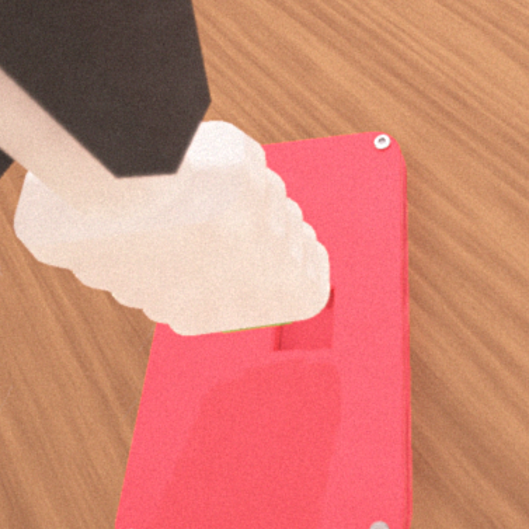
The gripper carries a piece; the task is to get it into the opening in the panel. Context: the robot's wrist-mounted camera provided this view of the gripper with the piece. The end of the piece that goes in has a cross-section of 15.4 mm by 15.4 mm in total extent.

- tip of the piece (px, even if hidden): (260, 295)

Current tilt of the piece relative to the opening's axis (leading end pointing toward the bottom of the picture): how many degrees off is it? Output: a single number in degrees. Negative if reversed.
0

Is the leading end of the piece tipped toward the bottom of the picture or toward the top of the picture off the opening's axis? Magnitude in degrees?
0 deg
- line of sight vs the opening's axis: 27 deg

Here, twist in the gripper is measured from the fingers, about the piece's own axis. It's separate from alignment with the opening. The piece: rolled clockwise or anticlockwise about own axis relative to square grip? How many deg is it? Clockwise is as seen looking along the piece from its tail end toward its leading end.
5 deg anticlockwise

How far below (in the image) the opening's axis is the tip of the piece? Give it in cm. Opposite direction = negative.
0.22

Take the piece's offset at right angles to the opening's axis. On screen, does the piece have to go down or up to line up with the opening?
Up
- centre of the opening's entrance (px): (303, 318)

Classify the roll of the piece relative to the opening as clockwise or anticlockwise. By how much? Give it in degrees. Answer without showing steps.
5 deg anticlockwise
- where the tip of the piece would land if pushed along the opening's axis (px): (303, 326)
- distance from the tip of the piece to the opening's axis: 0.22 cm
